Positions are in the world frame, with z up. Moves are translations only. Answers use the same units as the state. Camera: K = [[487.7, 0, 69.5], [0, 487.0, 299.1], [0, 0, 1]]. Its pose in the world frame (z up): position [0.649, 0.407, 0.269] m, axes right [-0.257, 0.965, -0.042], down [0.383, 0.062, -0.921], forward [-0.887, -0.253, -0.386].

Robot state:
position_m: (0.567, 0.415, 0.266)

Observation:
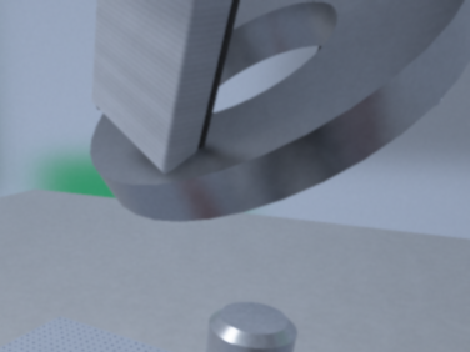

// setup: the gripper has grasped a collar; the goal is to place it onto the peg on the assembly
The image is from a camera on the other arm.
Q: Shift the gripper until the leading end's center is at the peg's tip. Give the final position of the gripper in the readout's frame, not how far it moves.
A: (0.575, 0.417, 0.235)
